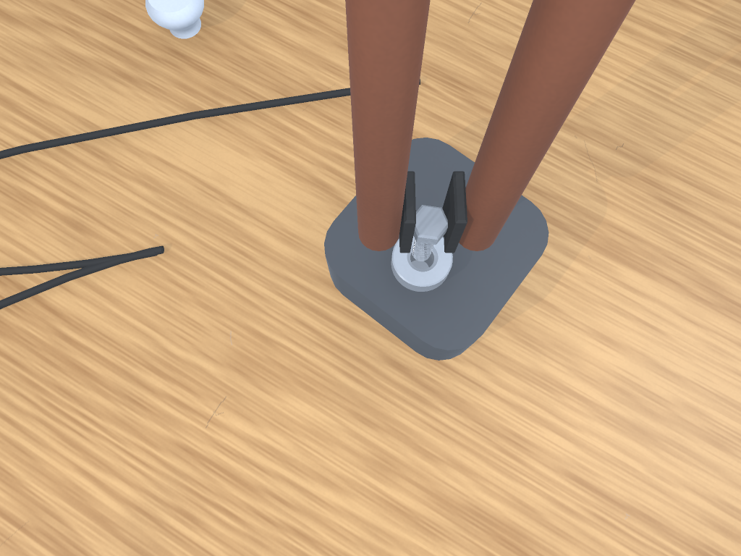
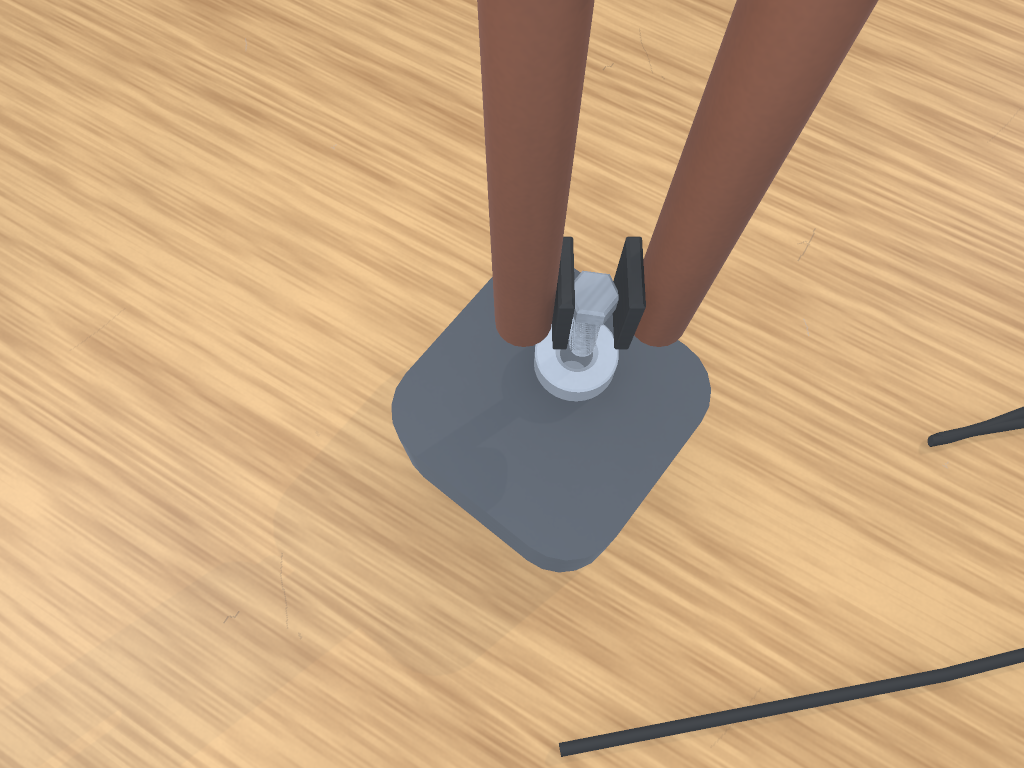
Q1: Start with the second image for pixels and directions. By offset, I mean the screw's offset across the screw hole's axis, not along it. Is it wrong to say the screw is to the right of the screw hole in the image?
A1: No
